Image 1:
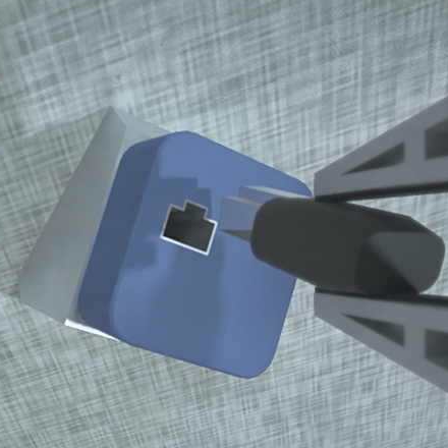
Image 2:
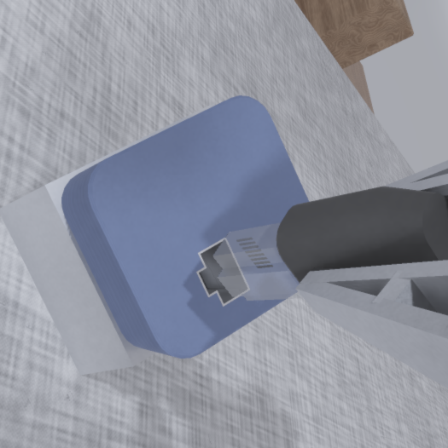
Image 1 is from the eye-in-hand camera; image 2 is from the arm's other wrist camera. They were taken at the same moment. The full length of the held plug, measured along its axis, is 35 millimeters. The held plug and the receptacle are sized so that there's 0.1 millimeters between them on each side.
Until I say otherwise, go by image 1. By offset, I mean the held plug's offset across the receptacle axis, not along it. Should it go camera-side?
Yes.

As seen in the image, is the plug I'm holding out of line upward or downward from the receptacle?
upward

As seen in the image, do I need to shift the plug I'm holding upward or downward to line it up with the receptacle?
downward

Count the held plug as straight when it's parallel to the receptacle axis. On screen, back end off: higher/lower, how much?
Lower, 12°

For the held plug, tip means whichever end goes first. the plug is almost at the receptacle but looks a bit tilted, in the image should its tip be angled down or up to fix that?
its tip should be angled down.

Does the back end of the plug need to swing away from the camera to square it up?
Yes

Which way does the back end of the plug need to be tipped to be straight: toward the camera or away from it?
The back end needs to be tipped away from the camera.

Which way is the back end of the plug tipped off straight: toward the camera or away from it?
The back end is tipped toward the camera.

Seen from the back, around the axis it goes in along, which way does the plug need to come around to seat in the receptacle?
Clockwise
